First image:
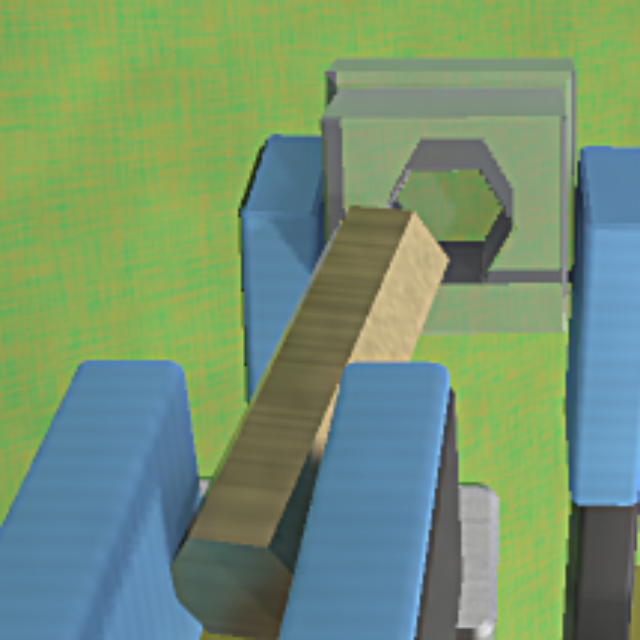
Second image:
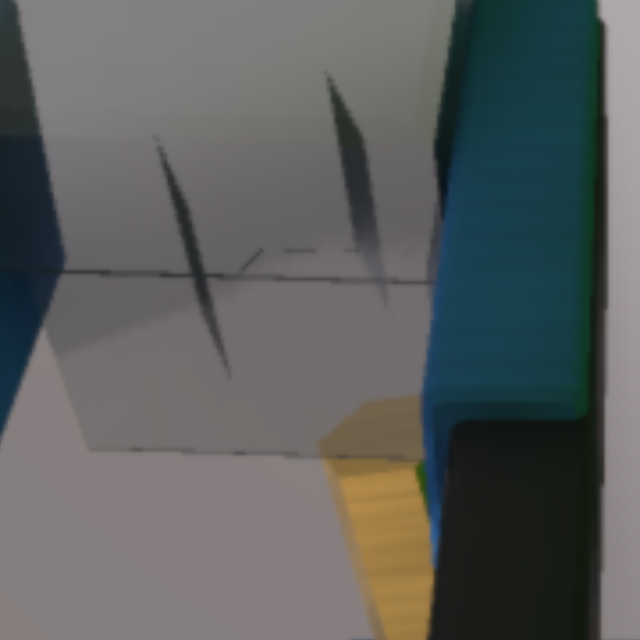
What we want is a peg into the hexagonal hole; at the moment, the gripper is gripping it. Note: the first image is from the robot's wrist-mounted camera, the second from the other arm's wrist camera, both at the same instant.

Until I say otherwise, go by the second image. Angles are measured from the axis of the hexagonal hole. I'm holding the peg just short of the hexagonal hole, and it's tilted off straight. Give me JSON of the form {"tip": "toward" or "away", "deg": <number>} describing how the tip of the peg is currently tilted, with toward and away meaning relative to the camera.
{"tip": "away", "deg": 25}

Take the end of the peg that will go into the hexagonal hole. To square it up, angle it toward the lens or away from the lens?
Toward the lens

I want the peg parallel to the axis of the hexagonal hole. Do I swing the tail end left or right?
left
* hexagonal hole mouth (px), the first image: (446, 228)
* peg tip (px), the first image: (386, 253)
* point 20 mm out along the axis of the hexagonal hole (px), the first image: (436, 284)
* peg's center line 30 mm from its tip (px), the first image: (270, 516)
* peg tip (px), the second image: (389, 433)
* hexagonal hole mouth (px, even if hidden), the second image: (297, 320)
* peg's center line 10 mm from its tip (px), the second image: (423, 555)
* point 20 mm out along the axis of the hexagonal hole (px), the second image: (333, 492)
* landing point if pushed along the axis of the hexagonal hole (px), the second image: (367, 306)
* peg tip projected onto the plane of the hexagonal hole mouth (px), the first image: (397, 215)

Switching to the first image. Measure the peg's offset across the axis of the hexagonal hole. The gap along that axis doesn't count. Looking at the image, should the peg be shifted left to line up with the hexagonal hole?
No

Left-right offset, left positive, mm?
4.2 mm
